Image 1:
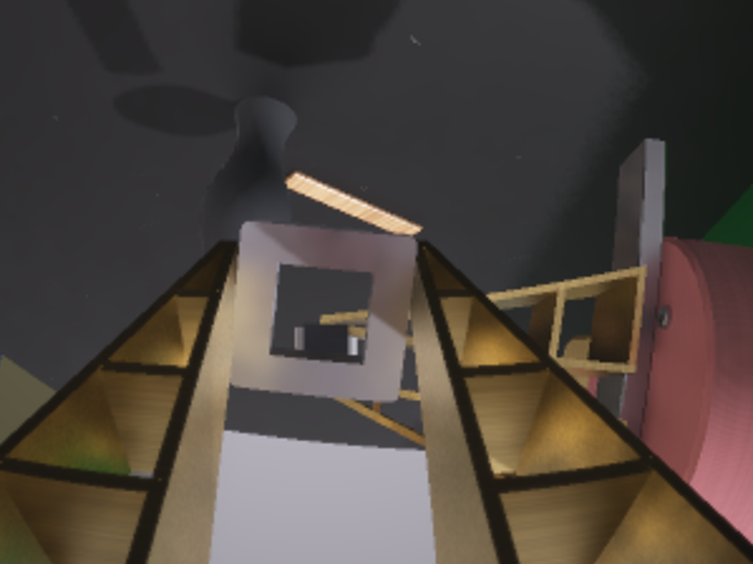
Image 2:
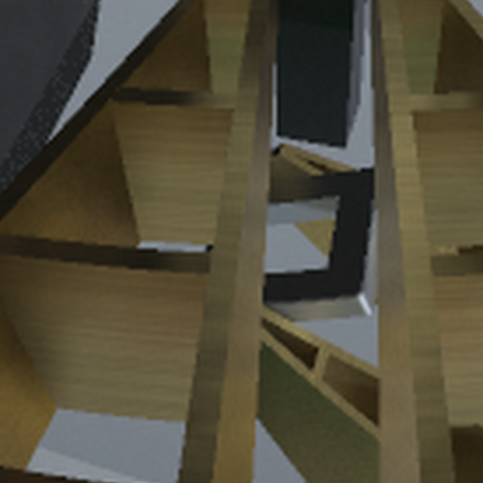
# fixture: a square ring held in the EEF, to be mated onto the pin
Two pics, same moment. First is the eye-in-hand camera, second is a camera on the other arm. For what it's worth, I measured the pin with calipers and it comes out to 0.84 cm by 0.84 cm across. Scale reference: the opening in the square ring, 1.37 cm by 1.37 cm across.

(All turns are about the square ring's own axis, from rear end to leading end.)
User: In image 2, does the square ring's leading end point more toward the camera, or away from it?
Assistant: Toward
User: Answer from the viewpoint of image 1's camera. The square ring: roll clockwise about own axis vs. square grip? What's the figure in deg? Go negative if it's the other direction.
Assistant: 6
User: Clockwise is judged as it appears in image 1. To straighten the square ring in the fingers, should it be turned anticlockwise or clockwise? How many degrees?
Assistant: 6 degrees anticlockwise
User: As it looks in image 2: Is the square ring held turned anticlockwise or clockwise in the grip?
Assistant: Anticlockwise
